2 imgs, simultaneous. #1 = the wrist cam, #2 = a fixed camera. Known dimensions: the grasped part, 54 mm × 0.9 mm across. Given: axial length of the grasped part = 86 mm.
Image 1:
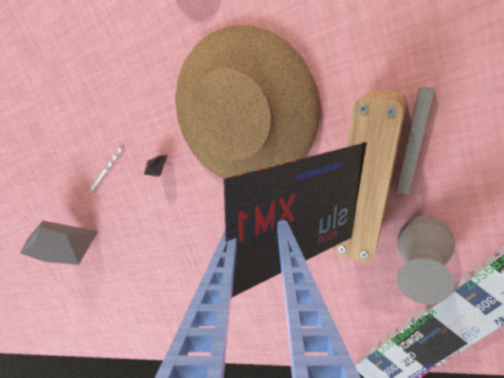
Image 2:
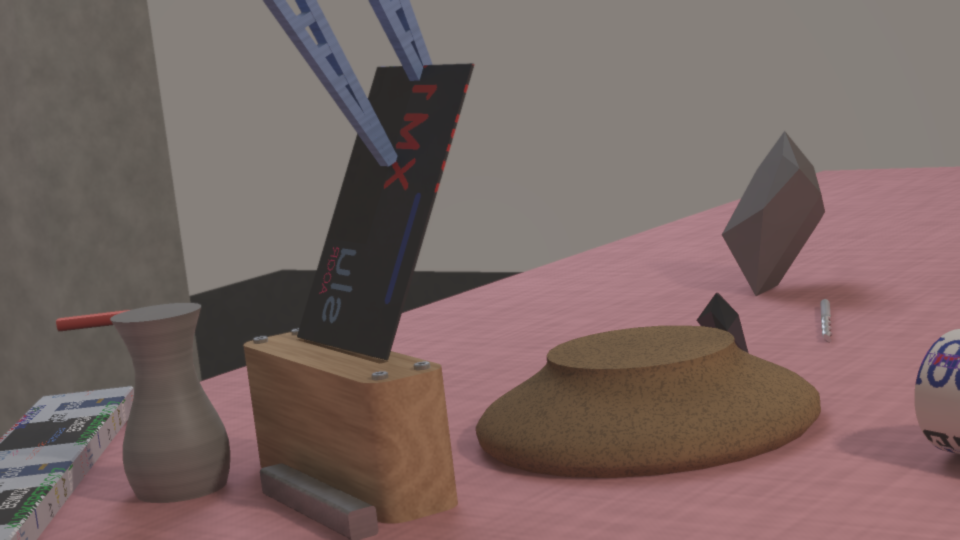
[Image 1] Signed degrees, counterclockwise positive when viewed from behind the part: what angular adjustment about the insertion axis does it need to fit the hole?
-3
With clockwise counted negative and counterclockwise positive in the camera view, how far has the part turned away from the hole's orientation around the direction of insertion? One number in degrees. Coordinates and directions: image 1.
+3°
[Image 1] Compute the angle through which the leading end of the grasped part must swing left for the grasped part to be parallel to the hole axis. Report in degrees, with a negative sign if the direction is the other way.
25
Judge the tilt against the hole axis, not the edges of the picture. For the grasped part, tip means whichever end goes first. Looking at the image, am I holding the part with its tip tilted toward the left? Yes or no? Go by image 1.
No
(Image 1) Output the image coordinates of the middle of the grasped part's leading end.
[356, 192]
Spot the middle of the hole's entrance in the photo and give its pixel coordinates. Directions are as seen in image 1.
[356, 192]
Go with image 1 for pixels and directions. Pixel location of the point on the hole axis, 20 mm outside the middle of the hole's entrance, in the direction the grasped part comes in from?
[349, 206]
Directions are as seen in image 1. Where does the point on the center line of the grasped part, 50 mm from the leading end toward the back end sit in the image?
[290, 218]
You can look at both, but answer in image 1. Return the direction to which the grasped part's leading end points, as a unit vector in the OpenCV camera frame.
[0.76, -0.24, 0.60]
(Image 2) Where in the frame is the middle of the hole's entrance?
[340, 350]
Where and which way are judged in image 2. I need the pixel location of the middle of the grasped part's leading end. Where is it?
[340, 348]
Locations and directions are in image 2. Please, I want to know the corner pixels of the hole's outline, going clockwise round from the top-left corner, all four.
[297, 339], [304, 338], [387, 361], [380, 363]
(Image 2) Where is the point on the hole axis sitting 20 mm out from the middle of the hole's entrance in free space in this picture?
[331, 282]
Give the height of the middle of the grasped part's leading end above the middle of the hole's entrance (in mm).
0 mm
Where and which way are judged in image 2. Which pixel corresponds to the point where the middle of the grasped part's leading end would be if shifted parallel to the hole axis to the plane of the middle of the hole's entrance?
[340, 350]
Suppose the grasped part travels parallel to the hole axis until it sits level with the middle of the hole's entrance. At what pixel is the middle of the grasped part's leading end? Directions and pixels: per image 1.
[356, 192]
